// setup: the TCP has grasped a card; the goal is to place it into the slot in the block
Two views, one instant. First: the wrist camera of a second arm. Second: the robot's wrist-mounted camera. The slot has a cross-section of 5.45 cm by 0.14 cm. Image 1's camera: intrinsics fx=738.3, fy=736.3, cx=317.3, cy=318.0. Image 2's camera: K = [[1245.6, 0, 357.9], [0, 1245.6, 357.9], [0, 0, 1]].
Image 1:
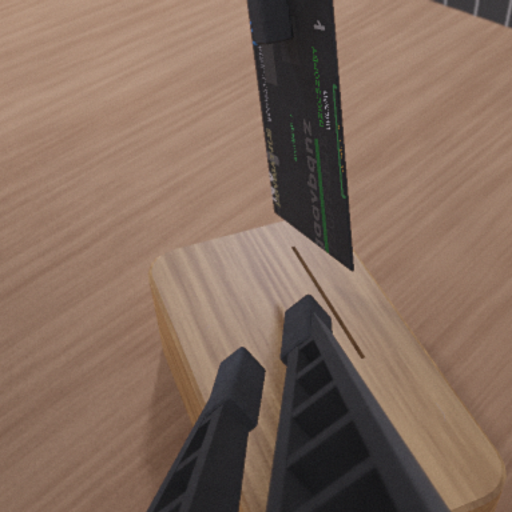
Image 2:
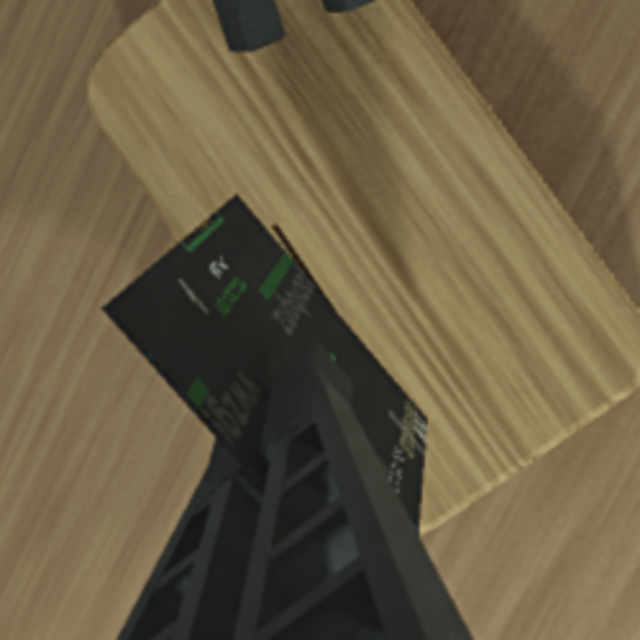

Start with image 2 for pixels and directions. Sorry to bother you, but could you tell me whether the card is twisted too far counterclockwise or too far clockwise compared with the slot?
Counterclockwise
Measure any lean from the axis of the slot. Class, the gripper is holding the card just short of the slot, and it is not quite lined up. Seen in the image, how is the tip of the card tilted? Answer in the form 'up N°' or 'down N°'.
up 16°
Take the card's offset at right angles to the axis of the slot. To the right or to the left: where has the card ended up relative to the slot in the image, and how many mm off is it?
To the right, 4.6 mm
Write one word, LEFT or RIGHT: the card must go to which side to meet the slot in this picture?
LEFT
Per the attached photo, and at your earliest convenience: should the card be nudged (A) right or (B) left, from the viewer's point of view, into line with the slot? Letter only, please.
B
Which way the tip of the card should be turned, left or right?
It should be turned to the right.
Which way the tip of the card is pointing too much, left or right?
It points too much to the left.
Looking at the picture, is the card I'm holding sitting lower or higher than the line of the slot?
higher
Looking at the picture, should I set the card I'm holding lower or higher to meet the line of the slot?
lower
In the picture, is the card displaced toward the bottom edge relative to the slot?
No
